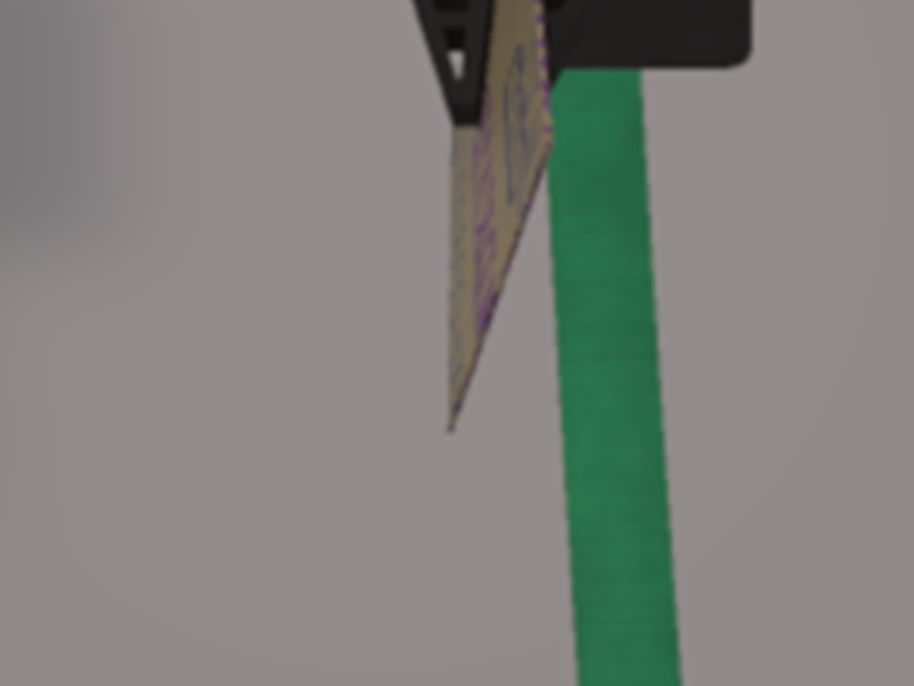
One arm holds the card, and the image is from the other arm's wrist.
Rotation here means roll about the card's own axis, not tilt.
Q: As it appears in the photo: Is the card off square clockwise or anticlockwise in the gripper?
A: clockwise
